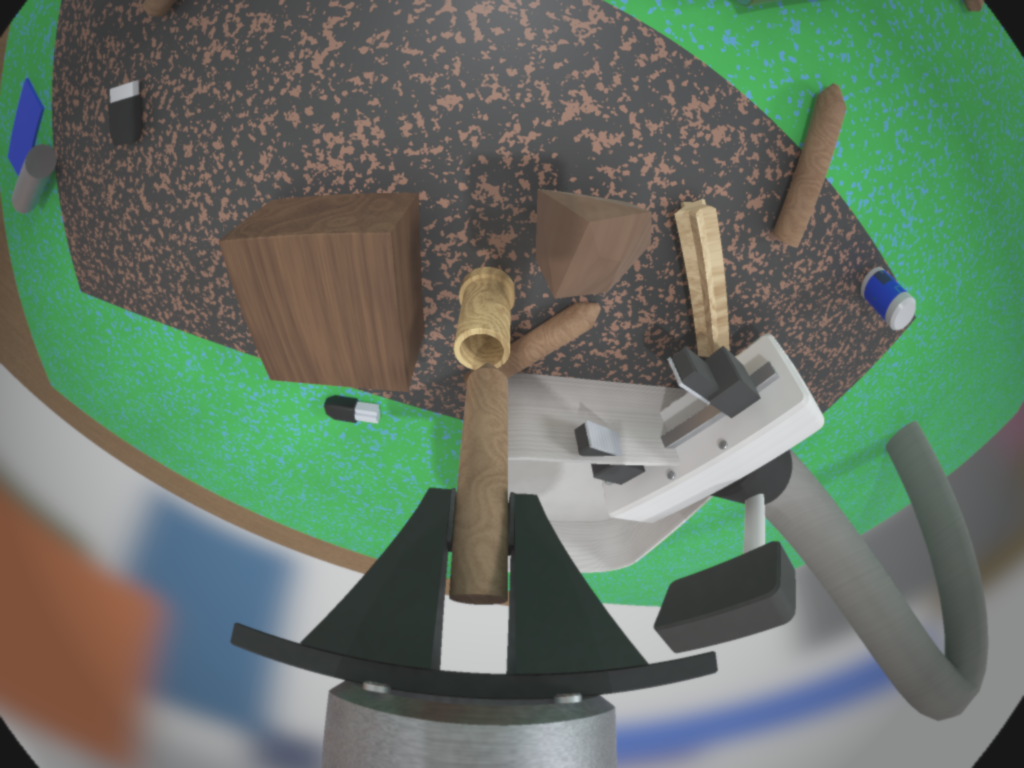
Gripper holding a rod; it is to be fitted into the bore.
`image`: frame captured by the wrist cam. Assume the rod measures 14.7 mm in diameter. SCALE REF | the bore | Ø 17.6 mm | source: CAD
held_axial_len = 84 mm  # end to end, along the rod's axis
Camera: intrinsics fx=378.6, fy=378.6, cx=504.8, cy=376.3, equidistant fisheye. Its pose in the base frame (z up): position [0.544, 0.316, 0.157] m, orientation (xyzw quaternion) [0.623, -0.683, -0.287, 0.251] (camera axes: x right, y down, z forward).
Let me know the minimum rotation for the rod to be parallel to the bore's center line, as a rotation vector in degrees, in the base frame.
[-1, 0, 0]
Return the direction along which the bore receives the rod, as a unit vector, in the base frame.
[0.00, 0.00, -1.00]
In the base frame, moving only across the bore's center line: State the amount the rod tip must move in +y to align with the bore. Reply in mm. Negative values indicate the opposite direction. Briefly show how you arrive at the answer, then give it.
Move right ≈ -3.1 mm, along [-0.19, -0.98, 0.00]
Move away from the camera ≈ 0.2 mm, along [-0.98, 0.19, 0.00]
y: -3.1 × -0.98 + 0.2 × 0.19 = 3.1 mm
=> 3.1
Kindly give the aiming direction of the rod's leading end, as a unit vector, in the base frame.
[0.00, 0.01, -1.00]
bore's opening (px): [481, 351]
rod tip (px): [488, 365]
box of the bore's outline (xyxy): [459, 333, 504, 367]
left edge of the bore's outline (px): [459, 349]
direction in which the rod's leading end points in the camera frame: [0.00, -0.71, 0.71]
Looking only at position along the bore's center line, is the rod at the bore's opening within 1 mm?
no
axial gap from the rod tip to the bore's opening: 8.3 mm
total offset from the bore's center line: 3.1 mm
